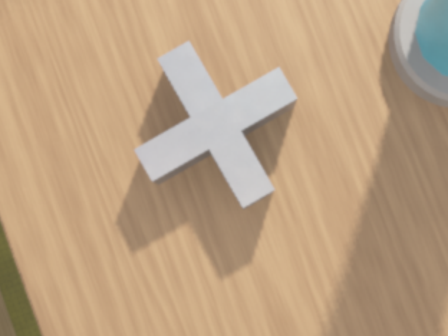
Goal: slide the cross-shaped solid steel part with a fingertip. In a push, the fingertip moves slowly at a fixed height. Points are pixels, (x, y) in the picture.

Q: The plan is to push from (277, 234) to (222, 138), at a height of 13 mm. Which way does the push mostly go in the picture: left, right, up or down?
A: up

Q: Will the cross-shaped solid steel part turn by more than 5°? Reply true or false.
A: false
